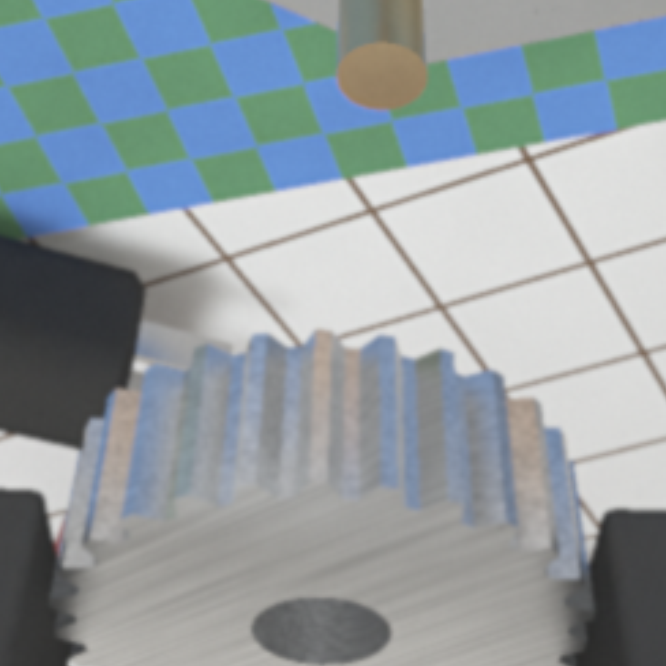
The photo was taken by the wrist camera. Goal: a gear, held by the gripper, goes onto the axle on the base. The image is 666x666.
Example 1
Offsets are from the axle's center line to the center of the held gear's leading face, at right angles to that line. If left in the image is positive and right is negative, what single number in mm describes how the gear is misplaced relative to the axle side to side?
+3.4 mm
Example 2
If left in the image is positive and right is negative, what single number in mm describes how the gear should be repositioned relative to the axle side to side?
-3.4 mm
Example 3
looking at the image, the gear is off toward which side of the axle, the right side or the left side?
the left side
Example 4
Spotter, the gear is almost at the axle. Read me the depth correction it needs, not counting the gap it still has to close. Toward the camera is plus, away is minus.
+3.4 mm
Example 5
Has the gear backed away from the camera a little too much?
Yes
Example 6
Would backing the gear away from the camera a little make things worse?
Yes
